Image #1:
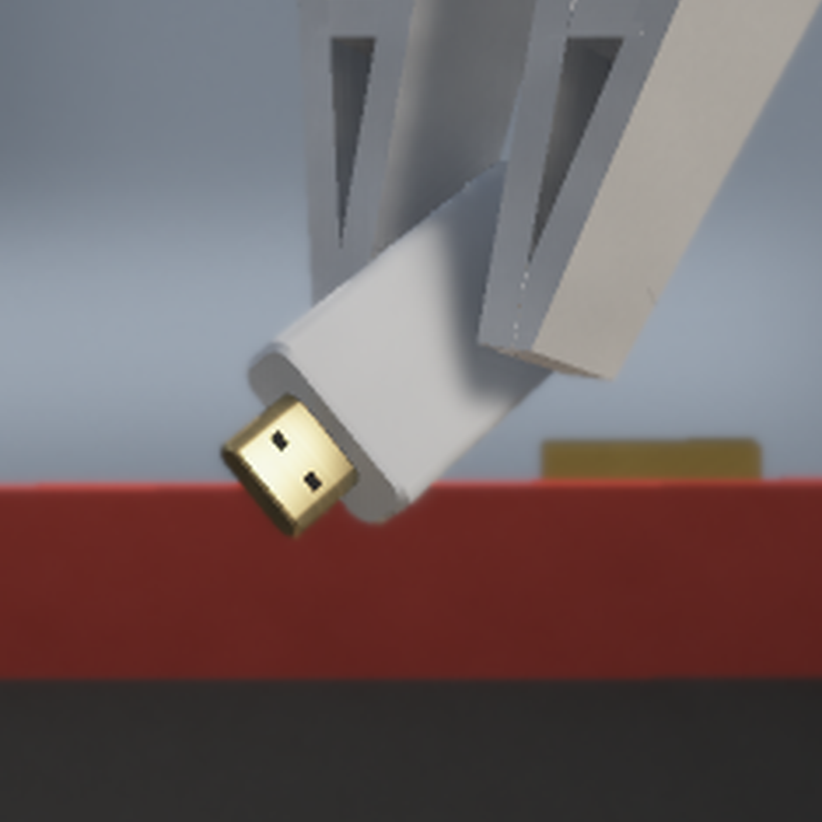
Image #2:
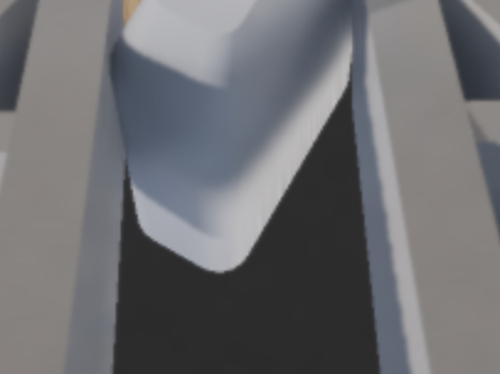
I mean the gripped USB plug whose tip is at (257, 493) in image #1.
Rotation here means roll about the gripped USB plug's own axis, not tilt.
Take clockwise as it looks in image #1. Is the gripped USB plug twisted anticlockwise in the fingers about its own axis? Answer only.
Yes
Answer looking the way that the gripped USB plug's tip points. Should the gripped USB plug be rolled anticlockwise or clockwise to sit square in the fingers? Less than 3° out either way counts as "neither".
Anticlockwise
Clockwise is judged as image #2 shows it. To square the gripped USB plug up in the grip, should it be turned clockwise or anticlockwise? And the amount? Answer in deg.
Anticlockwise, 31°
